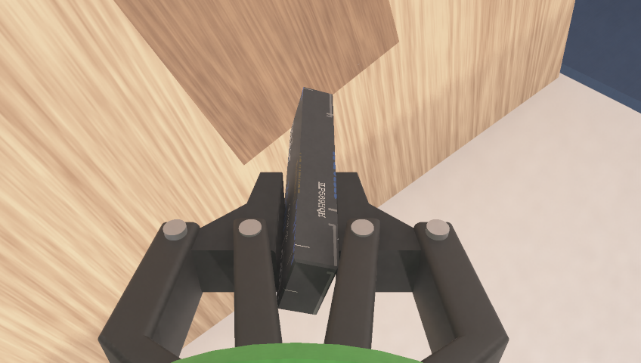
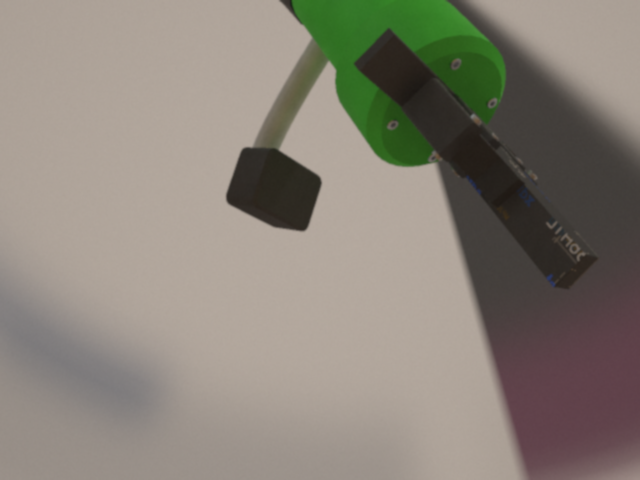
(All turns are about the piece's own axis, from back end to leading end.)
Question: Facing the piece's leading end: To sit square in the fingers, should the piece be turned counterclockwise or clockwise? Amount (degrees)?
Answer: clockwise, 16°
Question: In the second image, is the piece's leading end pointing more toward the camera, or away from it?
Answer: toward
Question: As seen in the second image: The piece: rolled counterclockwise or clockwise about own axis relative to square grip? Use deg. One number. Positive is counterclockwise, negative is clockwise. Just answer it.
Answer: 16
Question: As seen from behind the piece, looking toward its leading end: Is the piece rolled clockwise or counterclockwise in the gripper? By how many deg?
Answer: clockwise, 16°
